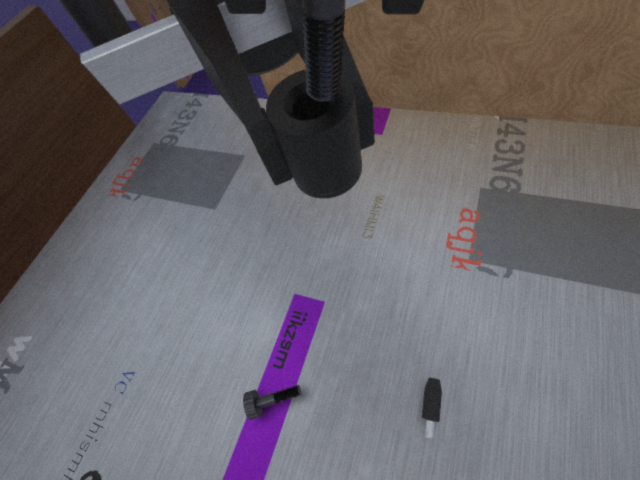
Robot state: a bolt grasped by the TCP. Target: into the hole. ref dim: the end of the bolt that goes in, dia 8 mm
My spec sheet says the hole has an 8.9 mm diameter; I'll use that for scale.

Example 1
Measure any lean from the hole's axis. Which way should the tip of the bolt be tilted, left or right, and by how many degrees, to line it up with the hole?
Right, 9 degrees

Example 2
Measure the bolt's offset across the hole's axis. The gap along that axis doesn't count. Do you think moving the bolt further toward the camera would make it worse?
No

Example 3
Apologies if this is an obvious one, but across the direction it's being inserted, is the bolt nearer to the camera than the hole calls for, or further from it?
further

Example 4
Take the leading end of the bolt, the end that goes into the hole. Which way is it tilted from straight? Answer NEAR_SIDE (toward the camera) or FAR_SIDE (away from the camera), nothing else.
FAR_SIDE

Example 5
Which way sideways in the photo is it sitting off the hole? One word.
right

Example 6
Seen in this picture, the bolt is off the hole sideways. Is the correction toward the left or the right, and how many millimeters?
Toward the left, 3.7 mm

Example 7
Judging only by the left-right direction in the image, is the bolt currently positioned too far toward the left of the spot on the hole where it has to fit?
No
